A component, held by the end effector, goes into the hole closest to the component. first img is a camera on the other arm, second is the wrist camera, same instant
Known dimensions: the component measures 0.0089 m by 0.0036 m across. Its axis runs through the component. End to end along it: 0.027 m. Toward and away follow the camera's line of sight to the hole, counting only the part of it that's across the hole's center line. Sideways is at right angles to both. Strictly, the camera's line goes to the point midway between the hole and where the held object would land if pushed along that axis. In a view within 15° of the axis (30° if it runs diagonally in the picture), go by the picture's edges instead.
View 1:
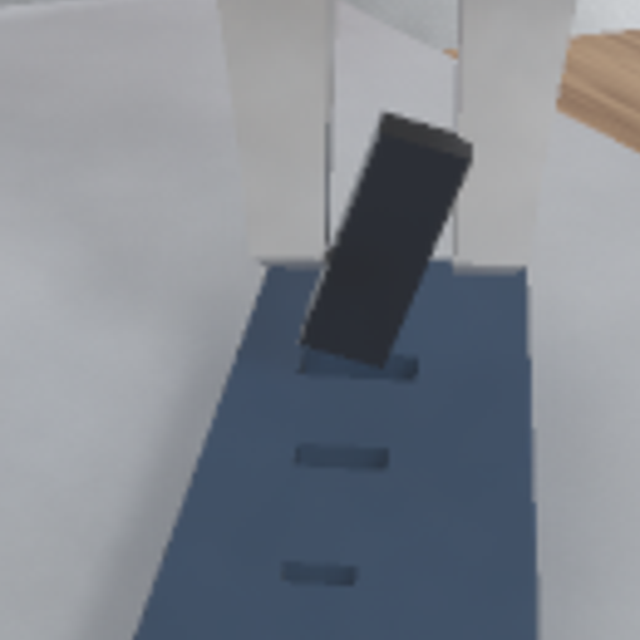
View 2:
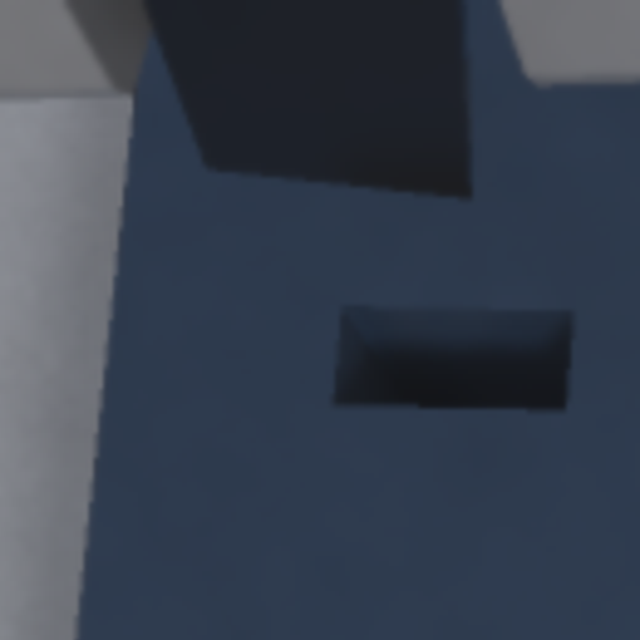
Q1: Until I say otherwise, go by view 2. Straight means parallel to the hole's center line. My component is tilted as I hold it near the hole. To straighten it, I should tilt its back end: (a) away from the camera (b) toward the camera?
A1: a
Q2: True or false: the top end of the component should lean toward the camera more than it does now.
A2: False
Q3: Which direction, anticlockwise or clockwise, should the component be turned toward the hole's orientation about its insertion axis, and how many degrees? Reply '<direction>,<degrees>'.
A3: clockwise,3
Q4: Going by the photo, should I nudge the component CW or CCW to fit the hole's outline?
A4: Nudge it 3° CW.
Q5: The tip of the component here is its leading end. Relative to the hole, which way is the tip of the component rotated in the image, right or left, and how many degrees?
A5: Left, 7 degrees
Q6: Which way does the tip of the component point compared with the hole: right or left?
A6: Left
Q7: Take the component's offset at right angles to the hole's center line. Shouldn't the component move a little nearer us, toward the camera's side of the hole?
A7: Yes
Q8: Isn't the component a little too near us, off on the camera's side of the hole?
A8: No
